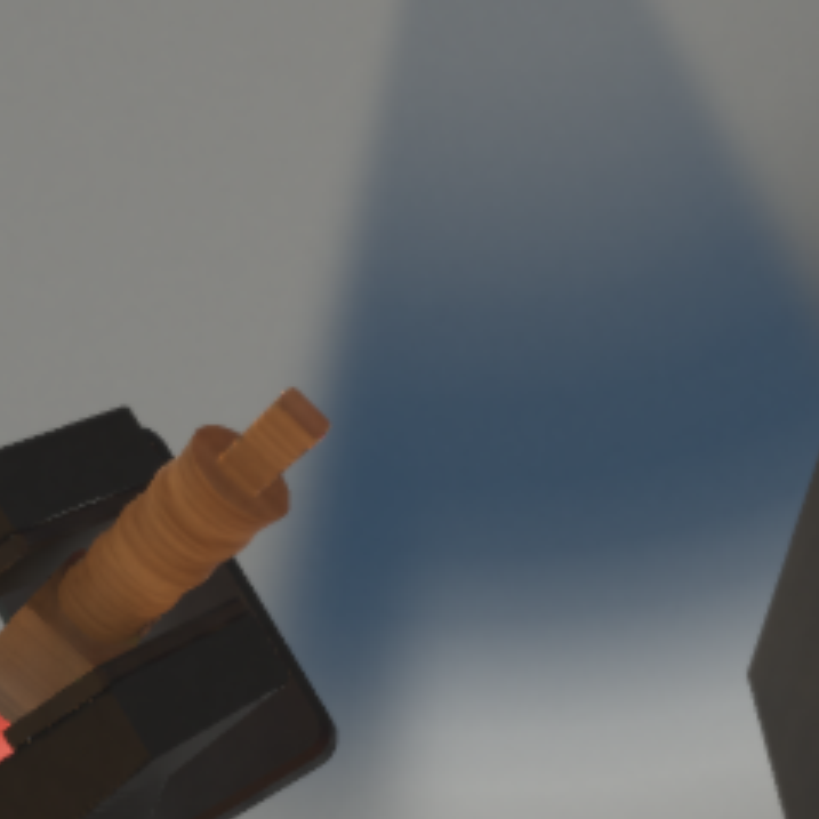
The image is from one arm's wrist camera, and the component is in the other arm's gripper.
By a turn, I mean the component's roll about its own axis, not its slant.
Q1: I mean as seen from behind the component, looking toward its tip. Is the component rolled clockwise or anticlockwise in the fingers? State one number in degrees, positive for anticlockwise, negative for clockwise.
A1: -18
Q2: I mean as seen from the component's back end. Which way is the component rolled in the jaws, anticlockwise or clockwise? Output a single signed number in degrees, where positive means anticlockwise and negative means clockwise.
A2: -18
